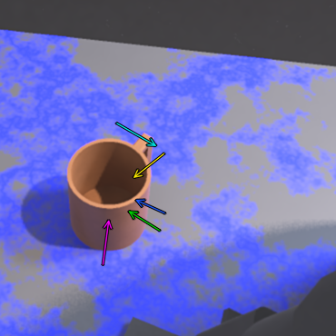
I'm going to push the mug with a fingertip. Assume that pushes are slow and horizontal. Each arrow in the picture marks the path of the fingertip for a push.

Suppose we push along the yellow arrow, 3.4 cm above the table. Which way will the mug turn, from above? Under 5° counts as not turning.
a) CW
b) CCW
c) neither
c
